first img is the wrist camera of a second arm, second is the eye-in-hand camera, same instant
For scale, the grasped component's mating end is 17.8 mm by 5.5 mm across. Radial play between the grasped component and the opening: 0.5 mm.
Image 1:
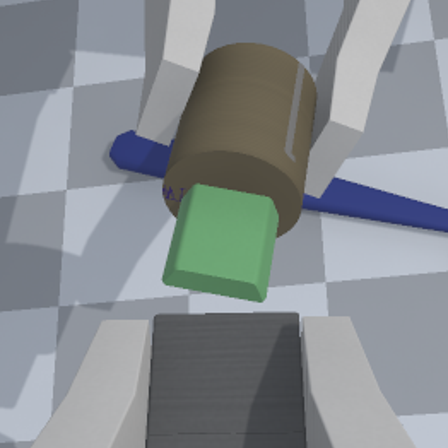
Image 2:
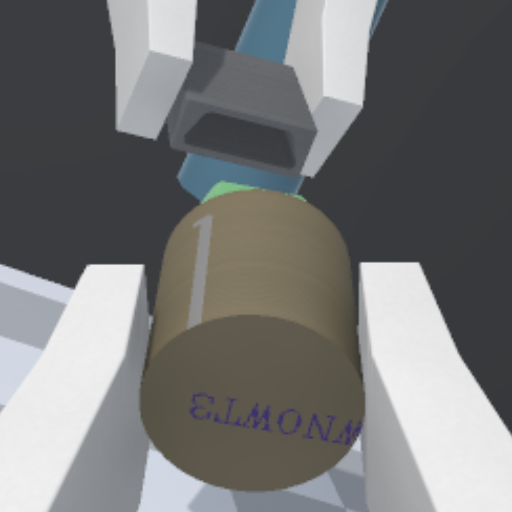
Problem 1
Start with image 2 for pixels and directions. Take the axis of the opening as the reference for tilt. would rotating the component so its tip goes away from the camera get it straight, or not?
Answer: no

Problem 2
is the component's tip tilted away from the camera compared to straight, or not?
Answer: yes

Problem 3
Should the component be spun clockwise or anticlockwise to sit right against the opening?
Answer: clockwise

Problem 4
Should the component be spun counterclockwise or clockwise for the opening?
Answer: Clockwise

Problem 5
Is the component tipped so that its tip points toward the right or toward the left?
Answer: Its tip points toward the right.

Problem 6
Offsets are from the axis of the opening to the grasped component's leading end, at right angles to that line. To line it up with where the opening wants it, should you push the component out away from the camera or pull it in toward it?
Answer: Pull in

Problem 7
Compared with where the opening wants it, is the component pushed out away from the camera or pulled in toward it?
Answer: Pushed out

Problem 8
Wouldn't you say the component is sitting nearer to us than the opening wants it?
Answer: No
